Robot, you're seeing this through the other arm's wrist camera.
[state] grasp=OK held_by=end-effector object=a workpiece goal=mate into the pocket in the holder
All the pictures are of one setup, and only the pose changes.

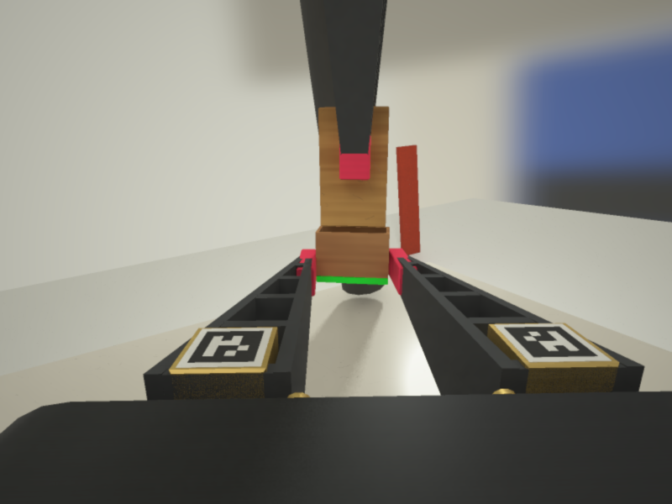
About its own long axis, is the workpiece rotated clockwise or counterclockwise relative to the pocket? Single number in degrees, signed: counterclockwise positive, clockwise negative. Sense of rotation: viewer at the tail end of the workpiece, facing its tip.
0.0
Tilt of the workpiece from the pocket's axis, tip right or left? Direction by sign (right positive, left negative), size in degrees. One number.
0.0
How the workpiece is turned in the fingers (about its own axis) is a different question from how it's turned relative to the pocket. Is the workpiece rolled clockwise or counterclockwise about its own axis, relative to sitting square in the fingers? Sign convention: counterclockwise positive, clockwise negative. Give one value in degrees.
0.0
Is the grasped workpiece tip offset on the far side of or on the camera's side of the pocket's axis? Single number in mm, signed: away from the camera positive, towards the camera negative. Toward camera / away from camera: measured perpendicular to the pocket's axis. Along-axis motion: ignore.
0
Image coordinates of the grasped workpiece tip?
[353, 224]
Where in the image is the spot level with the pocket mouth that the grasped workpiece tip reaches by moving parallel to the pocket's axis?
[353, 229]
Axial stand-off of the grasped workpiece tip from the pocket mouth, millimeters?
2 mm

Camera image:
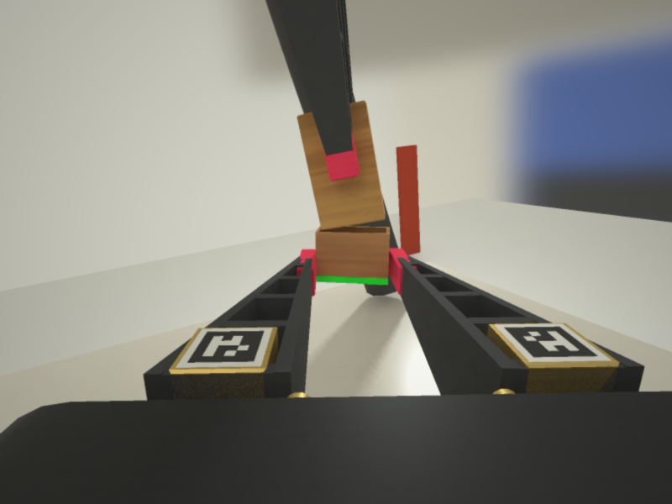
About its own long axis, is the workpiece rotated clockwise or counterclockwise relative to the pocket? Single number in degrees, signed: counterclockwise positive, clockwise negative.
0.0
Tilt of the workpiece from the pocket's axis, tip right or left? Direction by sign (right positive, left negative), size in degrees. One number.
11.0
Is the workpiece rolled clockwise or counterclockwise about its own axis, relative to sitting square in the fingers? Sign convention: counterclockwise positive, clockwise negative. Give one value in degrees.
0.0
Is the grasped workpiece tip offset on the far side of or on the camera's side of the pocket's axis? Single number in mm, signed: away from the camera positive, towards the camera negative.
0
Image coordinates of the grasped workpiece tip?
[353, 223]
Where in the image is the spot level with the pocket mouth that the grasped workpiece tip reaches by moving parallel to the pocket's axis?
[353, 229]
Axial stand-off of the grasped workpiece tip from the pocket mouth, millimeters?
3 mm

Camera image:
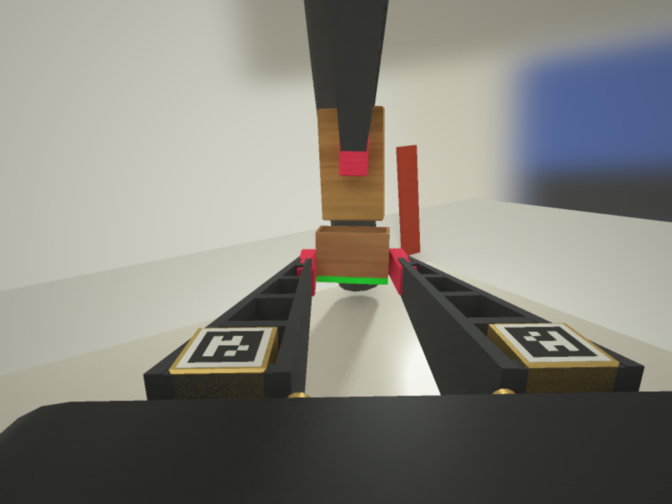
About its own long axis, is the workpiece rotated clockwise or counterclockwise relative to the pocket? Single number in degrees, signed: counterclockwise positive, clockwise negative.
-4.2
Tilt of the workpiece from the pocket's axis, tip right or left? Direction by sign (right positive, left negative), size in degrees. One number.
1.7
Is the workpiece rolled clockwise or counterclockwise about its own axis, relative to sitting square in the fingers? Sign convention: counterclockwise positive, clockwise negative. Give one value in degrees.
-4.2
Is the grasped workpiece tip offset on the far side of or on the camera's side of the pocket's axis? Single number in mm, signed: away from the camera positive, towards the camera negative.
10
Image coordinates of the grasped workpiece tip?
[353, 218]
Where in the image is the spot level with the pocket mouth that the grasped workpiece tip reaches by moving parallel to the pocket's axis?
[353, 224]
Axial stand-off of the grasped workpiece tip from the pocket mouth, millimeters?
3 mm

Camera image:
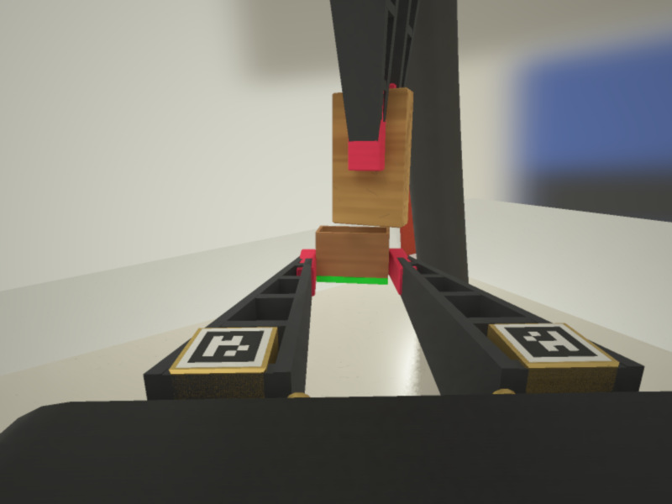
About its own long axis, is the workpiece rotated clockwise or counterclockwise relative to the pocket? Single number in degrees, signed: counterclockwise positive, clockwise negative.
-16.5
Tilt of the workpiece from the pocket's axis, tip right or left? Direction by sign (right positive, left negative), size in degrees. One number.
-0.2
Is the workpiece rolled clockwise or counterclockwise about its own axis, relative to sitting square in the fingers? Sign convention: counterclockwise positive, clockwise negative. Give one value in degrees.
0.0
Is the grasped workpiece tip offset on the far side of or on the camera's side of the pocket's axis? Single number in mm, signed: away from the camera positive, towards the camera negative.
-18
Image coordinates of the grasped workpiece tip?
[369, 223]
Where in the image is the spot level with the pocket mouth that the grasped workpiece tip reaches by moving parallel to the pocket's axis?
[369, 240]
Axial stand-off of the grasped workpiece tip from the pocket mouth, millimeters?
7 mm

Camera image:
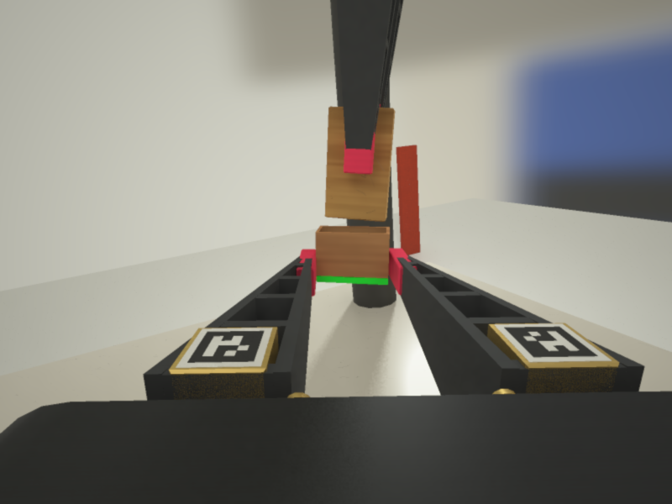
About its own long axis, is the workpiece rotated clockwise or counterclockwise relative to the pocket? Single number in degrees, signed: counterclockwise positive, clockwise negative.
-4.2
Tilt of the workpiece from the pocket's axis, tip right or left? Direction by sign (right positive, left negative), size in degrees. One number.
-2.8
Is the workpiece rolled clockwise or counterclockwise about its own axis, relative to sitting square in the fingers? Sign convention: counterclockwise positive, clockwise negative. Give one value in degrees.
0.1
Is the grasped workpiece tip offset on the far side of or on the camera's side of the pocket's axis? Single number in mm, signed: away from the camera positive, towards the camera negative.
12
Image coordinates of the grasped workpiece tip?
[355, 217]
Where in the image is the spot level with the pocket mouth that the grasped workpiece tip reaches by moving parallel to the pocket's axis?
[355, 223]
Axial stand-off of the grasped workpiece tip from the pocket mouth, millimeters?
3 mm
